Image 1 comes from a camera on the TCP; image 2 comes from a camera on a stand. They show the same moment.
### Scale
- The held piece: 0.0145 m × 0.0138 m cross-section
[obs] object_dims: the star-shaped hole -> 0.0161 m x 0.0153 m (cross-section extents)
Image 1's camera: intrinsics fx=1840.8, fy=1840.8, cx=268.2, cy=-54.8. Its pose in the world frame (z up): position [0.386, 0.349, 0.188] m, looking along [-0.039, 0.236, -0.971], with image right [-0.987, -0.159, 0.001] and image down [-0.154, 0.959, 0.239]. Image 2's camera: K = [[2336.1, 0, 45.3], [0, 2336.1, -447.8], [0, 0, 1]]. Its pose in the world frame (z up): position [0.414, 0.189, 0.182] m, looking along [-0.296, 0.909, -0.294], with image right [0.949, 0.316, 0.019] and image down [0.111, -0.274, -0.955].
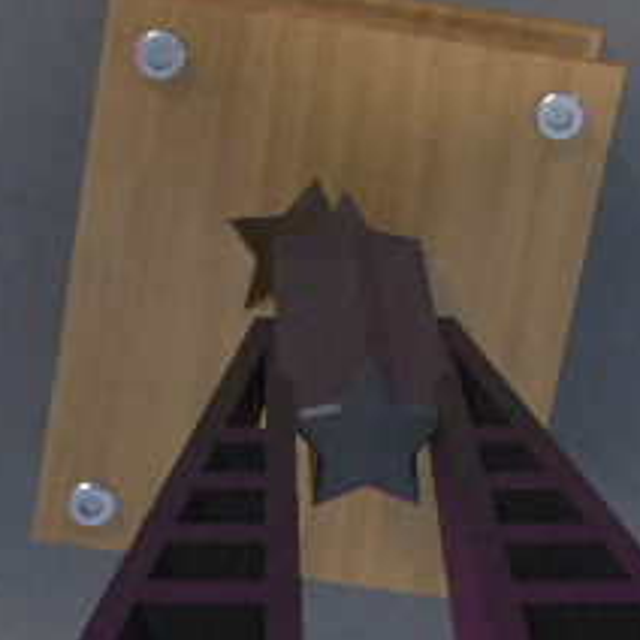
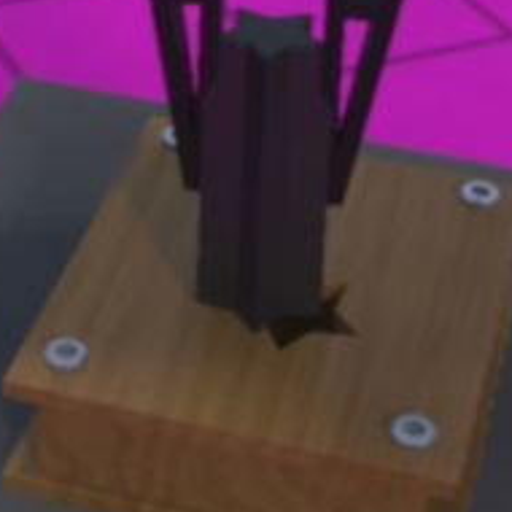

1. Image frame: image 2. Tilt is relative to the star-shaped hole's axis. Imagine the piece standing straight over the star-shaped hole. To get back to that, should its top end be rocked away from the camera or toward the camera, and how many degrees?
Toward the camera, 1.6 degrees.

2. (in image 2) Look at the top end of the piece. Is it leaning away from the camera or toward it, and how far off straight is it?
Away from the camera, 1.6 degrees

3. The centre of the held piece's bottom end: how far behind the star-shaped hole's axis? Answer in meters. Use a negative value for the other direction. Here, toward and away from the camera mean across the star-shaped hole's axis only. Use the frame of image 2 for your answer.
+0.0004

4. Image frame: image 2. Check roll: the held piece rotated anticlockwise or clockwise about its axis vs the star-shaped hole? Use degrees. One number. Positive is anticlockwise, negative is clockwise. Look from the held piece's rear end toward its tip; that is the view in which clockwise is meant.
+9.1

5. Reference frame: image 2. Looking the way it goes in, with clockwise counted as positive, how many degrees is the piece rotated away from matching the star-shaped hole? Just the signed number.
-9.1

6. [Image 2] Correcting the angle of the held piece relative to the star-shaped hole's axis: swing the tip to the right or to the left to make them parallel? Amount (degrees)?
0.6 degrees left

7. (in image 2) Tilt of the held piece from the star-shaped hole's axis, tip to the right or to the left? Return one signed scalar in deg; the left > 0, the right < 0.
-0.6
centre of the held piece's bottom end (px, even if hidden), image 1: [345, 259]
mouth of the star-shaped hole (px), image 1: [303, 255]
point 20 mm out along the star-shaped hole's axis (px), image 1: [307, 346]
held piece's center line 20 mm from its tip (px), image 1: [357, 356]
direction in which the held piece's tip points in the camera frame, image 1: [-0.01, -0.27, 0.96]
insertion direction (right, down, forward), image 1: [0.00, -0.24, 0.97]
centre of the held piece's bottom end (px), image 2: [259, 300]
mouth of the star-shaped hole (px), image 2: [295, 308]
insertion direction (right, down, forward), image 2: [-0.02, 0.96, 0.29]
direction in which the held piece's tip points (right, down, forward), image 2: [-0.01, 0.96, 0.27]
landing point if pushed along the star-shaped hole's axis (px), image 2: [259, 303]
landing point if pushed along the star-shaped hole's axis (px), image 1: [345, 257]
